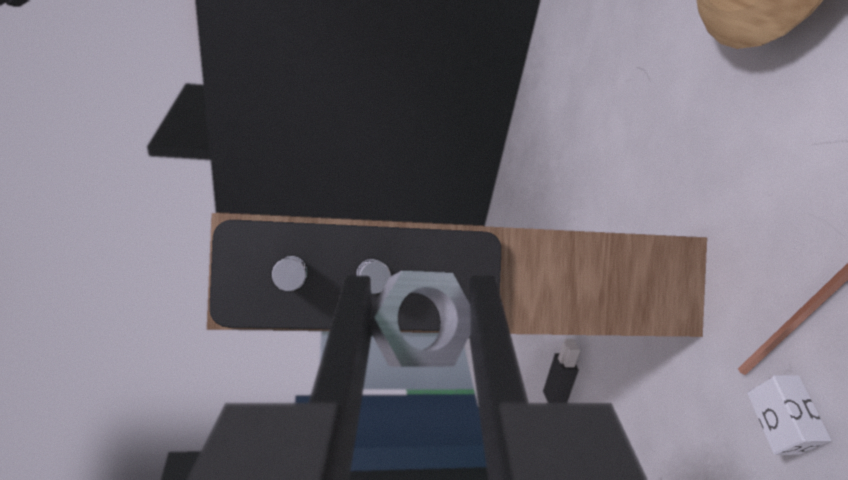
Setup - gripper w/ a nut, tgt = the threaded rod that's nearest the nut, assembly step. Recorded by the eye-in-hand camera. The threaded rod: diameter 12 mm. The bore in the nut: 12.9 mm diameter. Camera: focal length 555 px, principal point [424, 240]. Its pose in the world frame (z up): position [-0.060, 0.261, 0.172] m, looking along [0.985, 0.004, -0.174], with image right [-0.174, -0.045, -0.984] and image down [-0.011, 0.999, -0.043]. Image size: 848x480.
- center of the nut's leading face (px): [413, 321]
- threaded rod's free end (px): [375, 277]
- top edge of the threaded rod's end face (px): [375, 261]
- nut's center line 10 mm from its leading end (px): [427, 318]
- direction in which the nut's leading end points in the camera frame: [-0.31, 0.20, 0.93]
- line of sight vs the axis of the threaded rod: 7 degrees

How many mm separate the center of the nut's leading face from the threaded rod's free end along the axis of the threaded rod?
Hard to tell when looking along the axis: roughly 64 to 85 mm. A look from the side would help.
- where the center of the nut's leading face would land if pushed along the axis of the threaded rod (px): [379, 287]
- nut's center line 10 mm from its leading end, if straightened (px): [420, 329]

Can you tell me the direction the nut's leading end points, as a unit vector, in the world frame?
[0.97, 0.21, 0.13]

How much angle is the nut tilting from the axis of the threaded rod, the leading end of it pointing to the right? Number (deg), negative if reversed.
-8

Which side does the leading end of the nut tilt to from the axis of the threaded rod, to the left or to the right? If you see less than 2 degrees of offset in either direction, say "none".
left

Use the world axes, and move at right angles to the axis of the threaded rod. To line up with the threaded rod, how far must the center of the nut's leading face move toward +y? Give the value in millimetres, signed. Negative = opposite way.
-3.5

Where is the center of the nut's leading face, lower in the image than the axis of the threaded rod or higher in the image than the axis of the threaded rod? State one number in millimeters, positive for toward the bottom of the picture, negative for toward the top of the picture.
3.5

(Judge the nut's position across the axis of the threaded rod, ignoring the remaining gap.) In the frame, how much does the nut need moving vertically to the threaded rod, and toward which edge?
3.5 mm, toward the top edge

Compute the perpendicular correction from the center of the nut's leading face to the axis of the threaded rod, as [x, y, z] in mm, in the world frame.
[0.0, -3.5, 1.6]

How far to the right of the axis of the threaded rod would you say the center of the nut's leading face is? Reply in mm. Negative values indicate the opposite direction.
1.5

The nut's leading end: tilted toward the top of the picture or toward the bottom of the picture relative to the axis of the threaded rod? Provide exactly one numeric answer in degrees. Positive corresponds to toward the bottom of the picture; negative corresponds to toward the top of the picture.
12

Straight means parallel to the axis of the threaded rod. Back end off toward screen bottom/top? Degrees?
Toward screen top, 12°
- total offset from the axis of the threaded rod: 3.8 mm
